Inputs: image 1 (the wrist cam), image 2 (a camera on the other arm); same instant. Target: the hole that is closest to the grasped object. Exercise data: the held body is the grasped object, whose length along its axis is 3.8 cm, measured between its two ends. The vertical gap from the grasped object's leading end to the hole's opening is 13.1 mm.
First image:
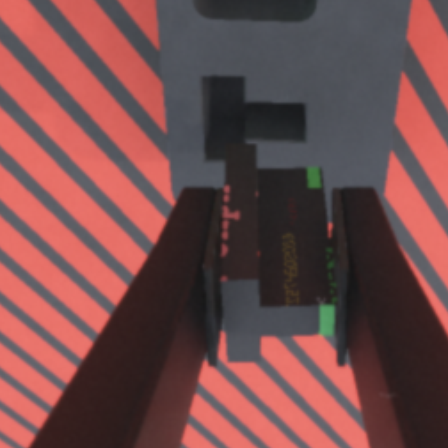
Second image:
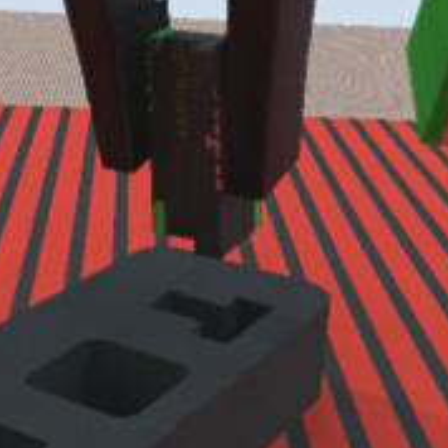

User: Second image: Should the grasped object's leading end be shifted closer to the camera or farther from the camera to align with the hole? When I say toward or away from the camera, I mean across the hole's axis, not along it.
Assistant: closer
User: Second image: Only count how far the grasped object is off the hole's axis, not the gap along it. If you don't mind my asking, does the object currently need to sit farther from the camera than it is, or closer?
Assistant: closer
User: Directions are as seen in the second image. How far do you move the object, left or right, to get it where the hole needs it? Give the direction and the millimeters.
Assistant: 2 mm right
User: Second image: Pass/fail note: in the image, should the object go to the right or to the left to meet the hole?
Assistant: To the right
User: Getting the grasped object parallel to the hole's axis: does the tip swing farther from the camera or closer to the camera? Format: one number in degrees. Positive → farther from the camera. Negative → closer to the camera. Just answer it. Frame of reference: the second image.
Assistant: -3
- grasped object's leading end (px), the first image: [274, 182]
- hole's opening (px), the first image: [254, 121]
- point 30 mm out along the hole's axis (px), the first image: [248, 224]
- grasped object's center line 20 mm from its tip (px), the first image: [277, 248]
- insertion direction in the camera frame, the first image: [0.00, -0.69, 0.72]
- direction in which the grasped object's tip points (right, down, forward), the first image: [-0.04, -0.63, 0.77]
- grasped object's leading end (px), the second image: [200, 234]
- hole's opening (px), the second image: [204, 310]
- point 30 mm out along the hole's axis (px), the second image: [214, 157]
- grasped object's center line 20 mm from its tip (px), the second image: [198, 133]
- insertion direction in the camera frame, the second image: [-0.04, 0.95, 0.32]
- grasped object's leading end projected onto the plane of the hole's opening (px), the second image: [196, 297]
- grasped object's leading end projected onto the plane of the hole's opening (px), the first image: [275, 141]
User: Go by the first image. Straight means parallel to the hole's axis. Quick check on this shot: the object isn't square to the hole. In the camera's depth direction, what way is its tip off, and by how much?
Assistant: Away from the camera, 5°
